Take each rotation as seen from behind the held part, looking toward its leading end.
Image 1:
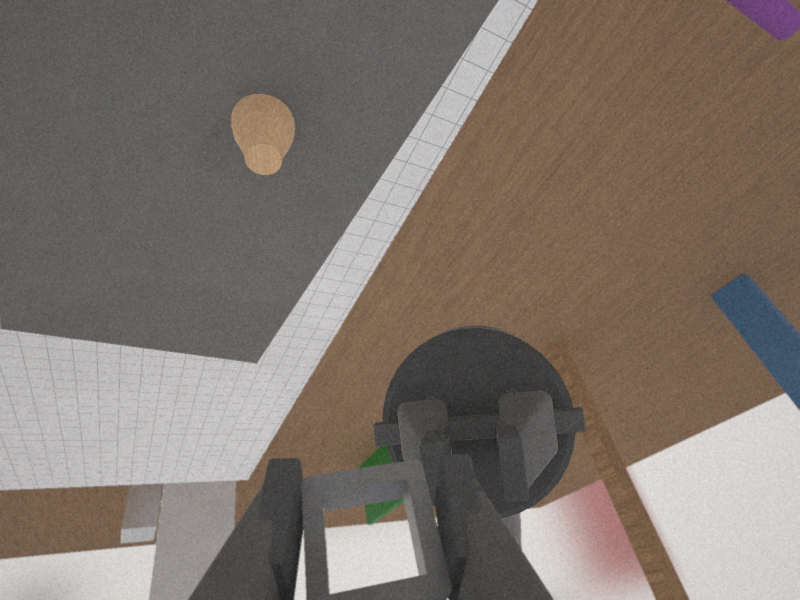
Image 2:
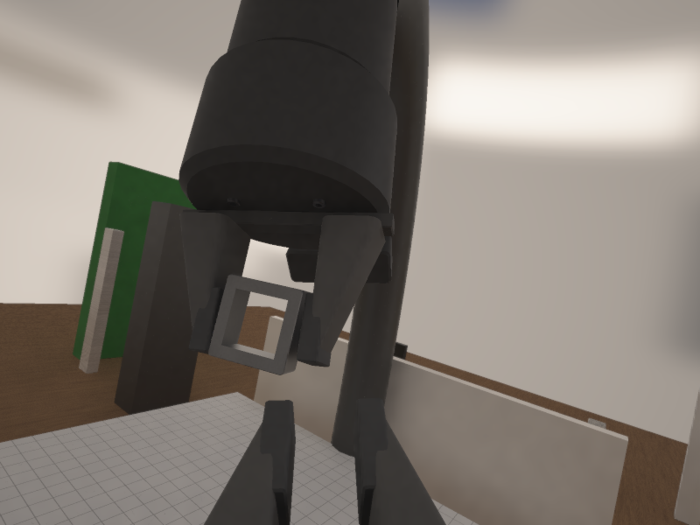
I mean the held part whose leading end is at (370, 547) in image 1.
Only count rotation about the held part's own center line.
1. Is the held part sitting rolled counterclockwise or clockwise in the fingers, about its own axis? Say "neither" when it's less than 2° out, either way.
counterclockwise
